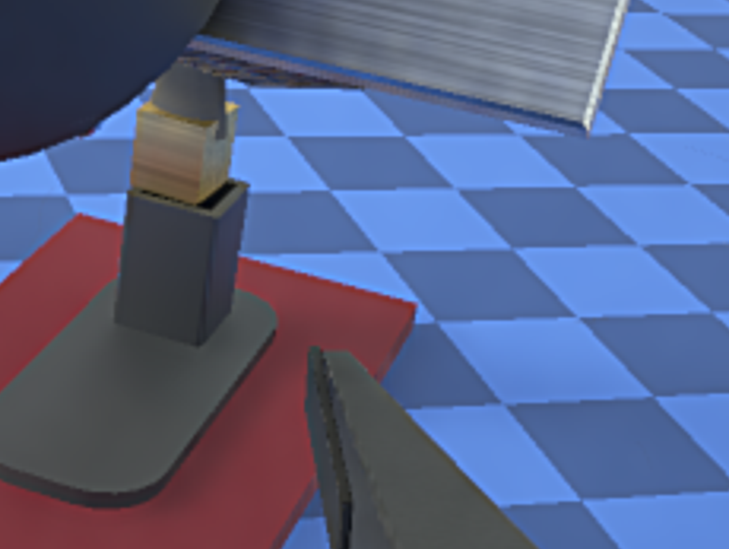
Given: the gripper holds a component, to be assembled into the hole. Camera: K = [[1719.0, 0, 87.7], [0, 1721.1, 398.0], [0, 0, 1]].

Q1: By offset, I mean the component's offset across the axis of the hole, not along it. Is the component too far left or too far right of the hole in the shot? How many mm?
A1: Left, 1.6 mm
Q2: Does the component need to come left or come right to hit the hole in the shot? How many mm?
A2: Right, 1.6 mm
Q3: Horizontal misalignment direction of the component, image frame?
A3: left
